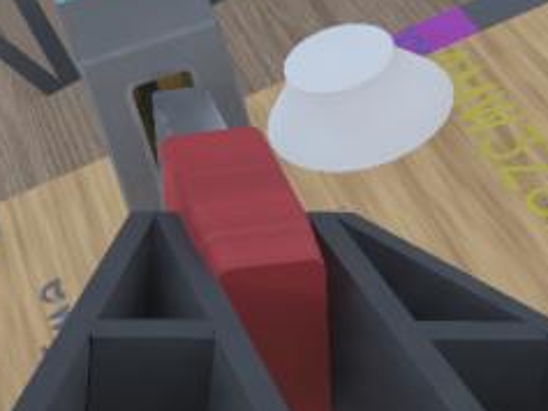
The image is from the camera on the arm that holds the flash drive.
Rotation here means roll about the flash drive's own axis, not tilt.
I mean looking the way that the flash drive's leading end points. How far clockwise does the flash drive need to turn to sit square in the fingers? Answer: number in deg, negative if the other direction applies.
+8
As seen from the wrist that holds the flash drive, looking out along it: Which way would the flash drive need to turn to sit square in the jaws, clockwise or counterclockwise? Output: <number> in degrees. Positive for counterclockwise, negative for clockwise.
-8
